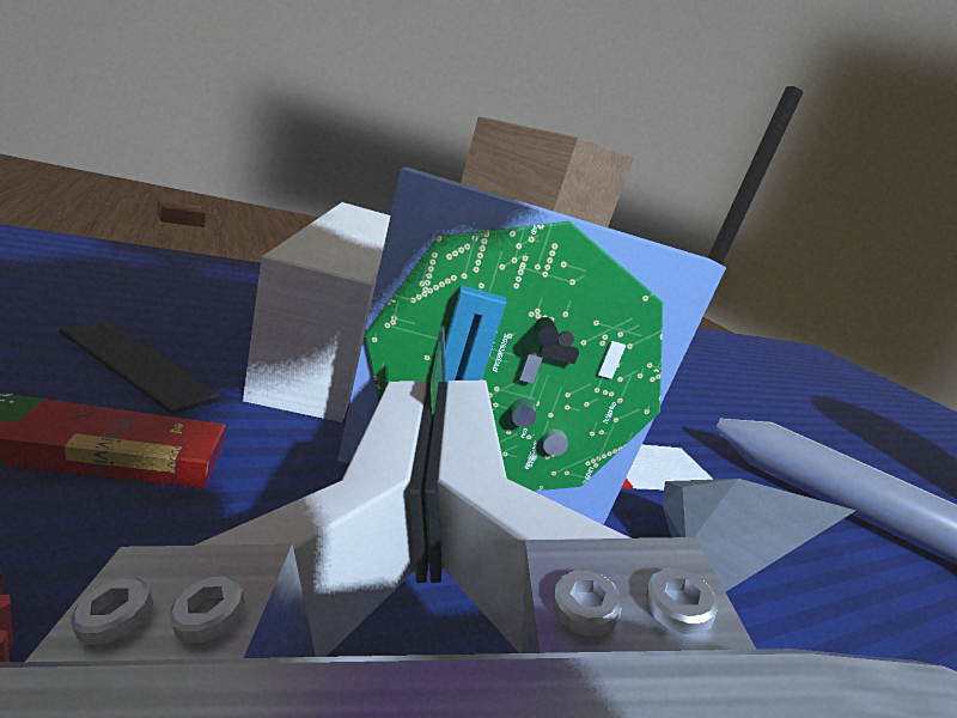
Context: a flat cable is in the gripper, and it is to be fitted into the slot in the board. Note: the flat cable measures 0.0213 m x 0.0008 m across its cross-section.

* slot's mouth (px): [465, 355]
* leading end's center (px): [444, 373]
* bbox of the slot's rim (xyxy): [450, 314, 481, 394]
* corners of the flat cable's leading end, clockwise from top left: [440, 326], [444, 326], [447, 416], [444, 416]
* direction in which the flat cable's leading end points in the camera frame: [-0.01, -0.35, 0.94]
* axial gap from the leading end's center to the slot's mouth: 18.1 mm
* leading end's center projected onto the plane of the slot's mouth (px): [448, 343]
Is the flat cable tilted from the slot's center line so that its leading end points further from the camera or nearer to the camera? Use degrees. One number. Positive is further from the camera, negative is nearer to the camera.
2
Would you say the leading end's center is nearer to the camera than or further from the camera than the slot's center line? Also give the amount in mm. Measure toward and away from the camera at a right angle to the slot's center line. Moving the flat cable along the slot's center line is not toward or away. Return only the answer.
nearer, 2.9 mm
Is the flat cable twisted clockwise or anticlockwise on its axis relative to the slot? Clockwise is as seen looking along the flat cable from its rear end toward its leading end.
anticlockwise
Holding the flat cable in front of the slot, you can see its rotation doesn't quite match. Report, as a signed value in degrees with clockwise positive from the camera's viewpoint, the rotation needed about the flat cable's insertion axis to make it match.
+17 degrees
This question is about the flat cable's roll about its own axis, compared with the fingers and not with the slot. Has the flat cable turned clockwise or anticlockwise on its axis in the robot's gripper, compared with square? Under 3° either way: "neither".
neither
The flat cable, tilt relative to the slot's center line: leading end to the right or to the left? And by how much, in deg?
0°
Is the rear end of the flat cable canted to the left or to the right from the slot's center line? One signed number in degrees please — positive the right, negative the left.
0
